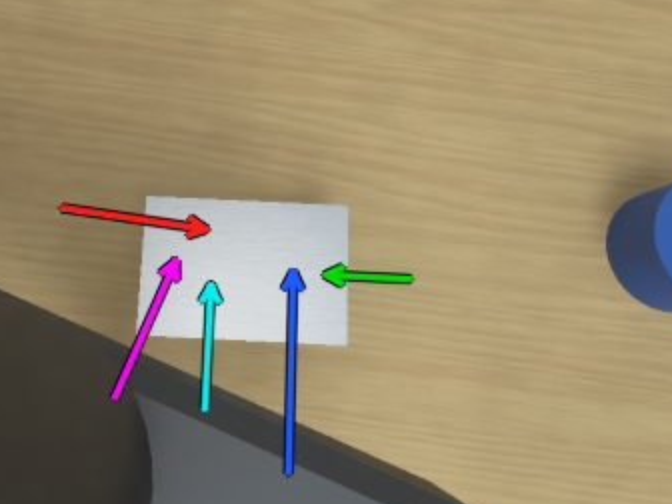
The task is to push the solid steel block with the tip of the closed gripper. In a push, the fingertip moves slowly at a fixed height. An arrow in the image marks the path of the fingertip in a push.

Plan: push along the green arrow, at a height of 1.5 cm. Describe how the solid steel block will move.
It slides along with almost no turn.
